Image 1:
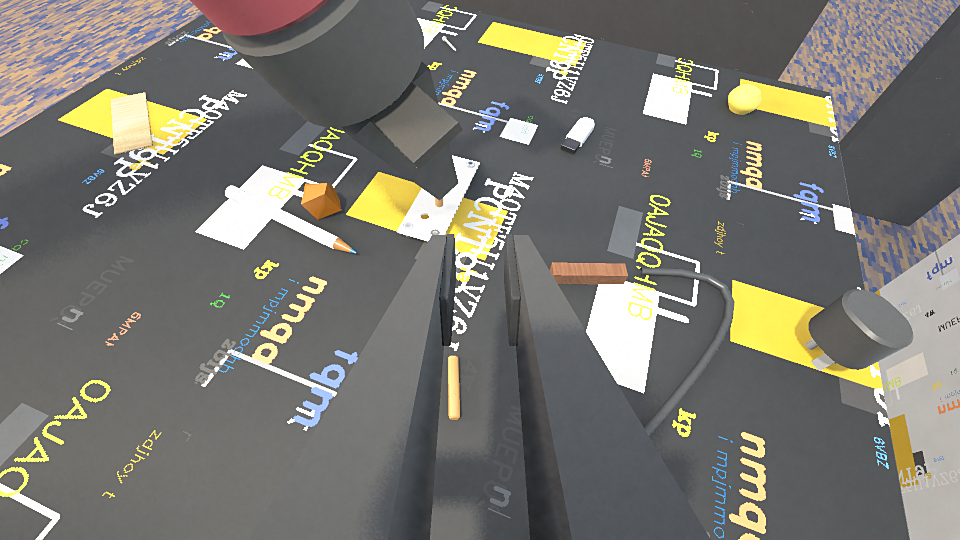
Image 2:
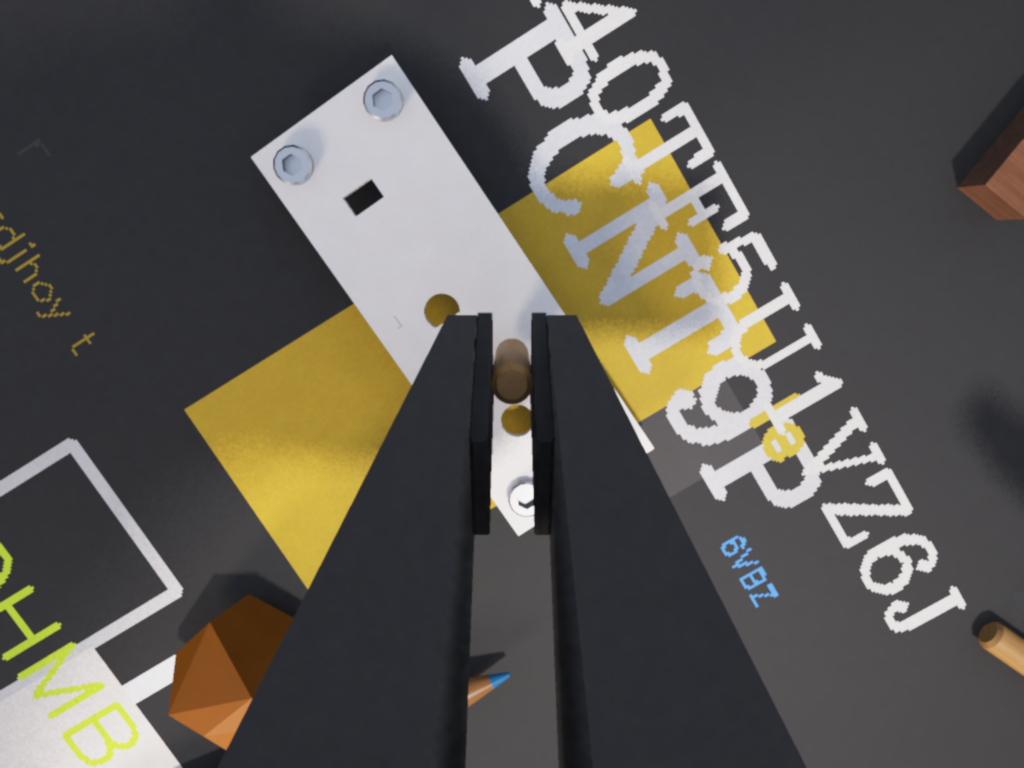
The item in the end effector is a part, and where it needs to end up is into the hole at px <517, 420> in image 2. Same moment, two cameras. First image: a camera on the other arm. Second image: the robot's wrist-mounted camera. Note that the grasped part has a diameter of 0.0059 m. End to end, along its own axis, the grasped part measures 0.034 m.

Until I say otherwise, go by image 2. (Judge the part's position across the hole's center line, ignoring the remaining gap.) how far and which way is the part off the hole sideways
1.0 mm left
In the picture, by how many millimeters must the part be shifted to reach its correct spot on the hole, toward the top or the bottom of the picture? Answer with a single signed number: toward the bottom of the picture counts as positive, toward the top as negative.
+12.7 mm
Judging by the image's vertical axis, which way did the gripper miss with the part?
Up
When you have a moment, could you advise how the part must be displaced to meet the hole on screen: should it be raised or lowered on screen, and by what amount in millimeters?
Lowered, 12.7 mm
